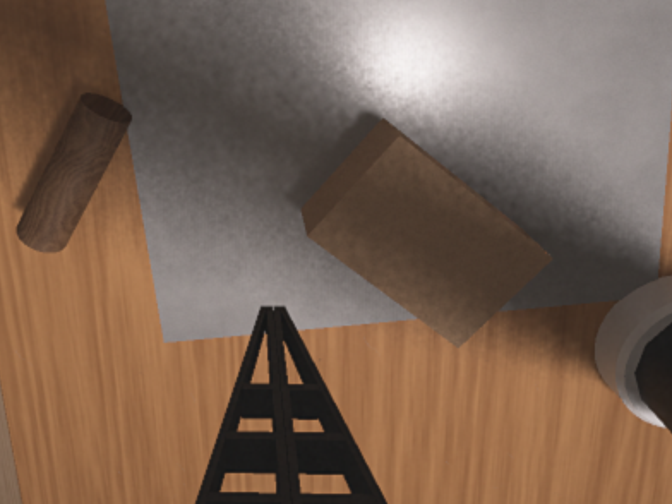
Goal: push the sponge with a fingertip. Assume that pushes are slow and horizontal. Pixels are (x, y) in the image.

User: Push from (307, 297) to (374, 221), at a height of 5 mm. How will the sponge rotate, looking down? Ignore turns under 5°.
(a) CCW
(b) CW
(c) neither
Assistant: b
